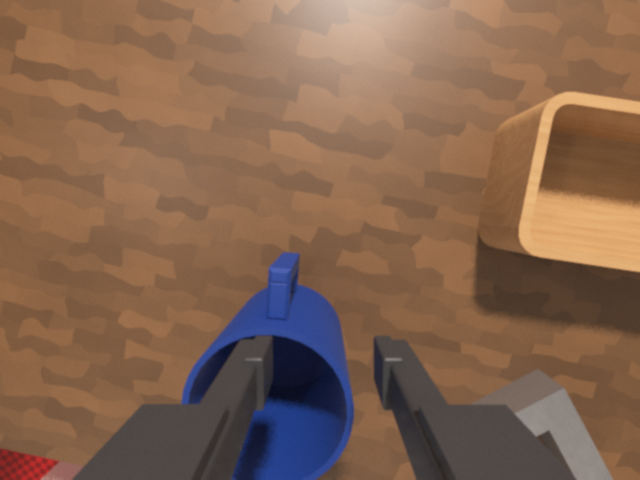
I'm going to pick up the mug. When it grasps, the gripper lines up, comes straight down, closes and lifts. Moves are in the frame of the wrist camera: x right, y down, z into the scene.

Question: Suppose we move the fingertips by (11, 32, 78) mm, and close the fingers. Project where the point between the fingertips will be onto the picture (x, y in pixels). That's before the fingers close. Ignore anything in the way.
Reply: (338, 362)

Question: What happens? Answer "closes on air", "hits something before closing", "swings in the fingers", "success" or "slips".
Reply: success
